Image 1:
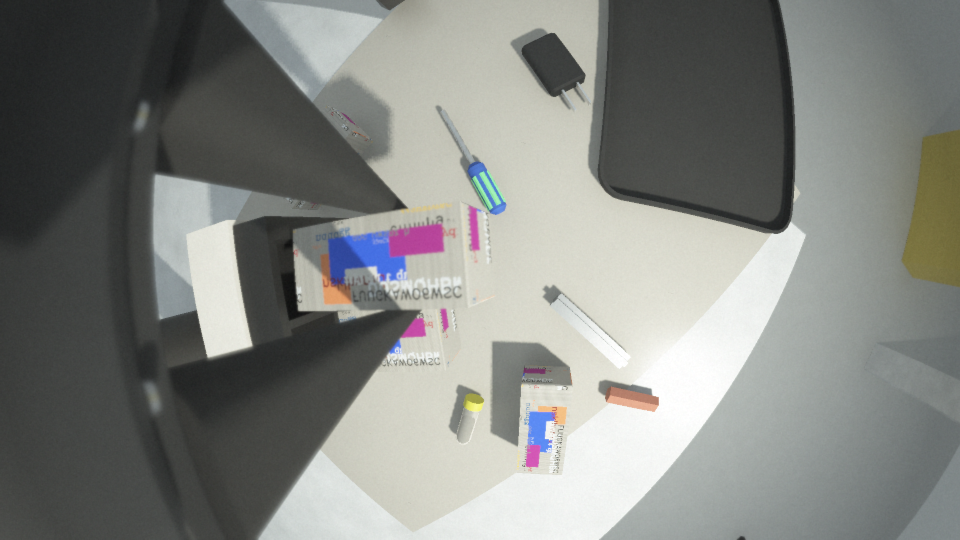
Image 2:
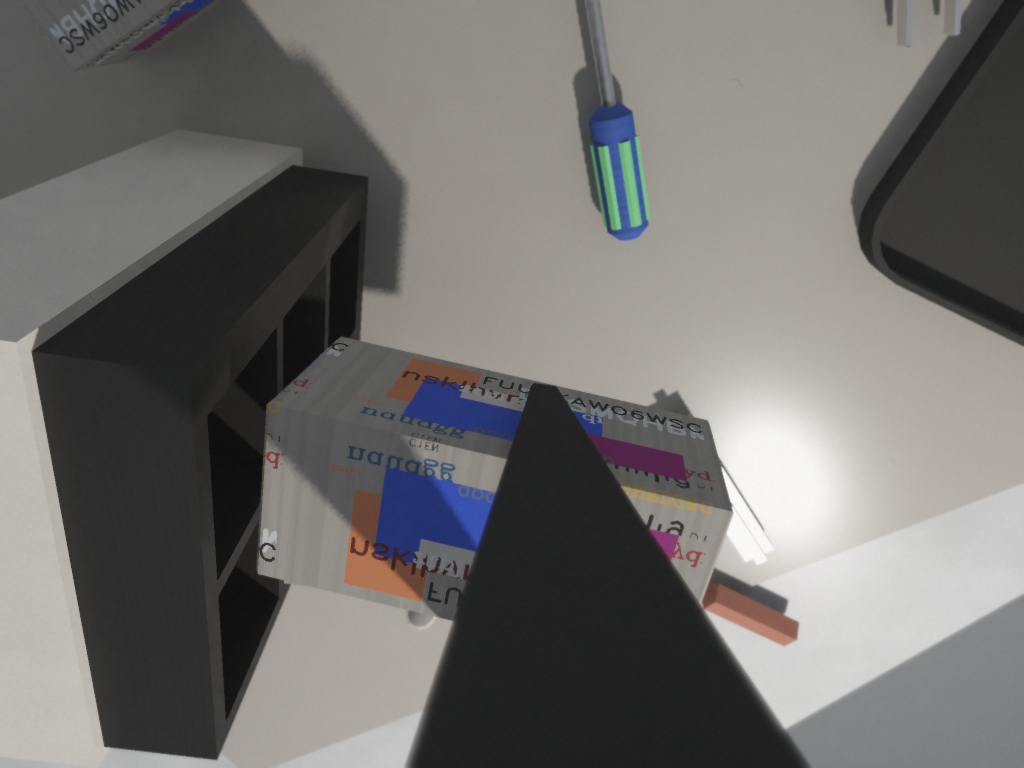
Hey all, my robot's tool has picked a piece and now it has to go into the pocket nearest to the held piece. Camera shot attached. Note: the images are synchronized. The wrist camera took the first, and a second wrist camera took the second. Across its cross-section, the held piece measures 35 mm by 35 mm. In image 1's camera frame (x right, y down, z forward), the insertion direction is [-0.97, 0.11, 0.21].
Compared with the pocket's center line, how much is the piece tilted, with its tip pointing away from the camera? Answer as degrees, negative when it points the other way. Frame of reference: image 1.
+6
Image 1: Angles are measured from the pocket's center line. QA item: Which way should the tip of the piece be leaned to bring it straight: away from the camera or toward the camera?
The tip should be leaned 6° toward the camera.
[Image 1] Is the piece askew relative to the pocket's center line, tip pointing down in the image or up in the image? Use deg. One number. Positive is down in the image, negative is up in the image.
-2
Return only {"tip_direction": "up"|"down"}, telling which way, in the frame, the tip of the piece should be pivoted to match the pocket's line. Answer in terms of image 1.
{"tip_direction": "down"}
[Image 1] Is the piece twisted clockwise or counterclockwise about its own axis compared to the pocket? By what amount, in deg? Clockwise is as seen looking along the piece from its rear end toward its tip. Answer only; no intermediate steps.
Clockwise, 5 degrees
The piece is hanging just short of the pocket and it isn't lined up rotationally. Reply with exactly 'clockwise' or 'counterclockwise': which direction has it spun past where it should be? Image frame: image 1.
clockwise
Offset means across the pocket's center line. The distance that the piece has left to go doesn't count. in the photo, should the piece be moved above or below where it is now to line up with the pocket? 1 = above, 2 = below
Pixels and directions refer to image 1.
2
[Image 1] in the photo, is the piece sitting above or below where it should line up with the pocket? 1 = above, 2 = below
1
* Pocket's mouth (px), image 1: (305, 275)
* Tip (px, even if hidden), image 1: (320, 269)
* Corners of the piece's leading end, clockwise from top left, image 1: (292, 231), (340, 234), (345, 301), (298, 309)
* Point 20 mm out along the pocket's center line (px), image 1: (338, 271)
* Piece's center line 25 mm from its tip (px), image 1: (362, 264)
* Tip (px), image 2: (299, 447)
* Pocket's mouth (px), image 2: (248, 447)
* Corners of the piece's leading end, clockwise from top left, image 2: (266, 404), (337, 339), (323, 478), (256, 568)
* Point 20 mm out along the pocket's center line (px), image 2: (350, 461)
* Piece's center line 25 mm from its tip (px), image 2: (423, 476)
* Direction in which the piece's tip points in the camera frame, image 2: [-0.97, -0.22, 0.04]
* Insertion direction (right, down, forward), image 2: [-0.99, -0.14, -0.05]
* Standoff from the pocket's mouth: 10.1 mm
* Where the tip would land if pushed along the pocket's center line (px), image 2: (247, 439)
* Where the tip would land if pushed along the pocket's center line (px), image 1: (304, 271)
